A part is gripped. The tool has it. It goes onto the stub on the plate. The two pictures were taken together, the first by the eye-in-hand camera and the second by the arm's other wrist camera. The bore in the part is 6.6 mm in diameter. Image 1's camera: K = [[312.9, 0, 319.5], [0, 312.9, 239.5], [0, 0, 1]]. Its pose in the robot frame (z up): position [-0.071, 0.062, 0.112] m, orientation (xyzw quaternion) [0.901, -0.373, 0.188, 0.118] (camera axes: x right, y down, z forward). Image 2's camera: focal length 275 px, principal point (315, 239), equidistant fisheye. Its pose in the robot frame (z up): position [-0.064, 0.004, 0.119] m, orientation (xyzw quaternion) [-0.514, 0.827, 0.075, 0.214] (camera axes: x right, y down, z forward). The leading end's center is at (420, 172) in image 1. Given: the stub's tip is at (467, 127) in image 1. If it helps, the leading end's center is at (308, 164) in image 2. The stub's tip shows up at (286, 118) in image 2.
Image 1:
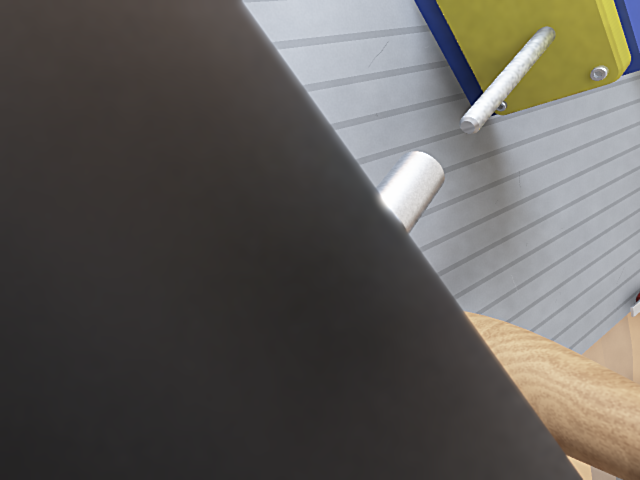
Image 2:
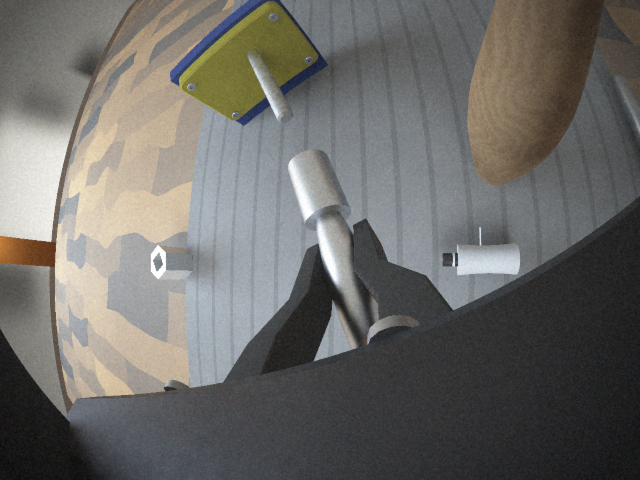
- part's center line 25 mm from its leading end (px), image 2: (331, 226)

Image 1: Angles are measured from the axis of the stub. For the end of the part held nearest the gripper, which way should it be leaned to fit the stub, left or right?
left

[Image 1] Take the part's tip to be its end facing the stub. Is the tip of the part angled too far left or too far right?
Too far left

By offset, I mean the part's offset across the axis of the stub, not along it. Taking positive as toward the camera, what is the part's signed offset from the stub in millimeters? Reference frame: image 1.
-1.9 mm
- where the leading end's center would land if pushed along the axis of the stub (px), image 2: (288, 122)
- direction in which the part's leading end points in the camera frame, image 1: [0.59, -0.70, 0.40]
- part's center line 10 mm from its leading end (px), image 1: (403, 194)
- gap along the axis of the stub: 20.7 mm
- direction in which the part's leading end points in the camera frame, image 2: [-0.28, -0.87, 0.41]

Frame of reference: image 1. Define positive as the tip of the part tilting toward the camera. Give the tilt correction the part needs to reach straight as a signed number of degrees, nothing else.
9
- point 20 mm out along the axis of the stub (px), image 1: (429, 171)
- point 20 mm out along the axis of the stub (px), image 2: (305, 158)
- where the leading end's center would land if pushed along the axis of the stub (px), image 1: (459, 127)

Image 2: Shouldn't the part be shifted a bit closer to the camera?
Yes

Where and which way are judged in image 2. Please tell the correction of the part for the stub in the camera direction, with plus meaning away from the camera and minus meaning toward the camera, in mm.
-2.7 mm
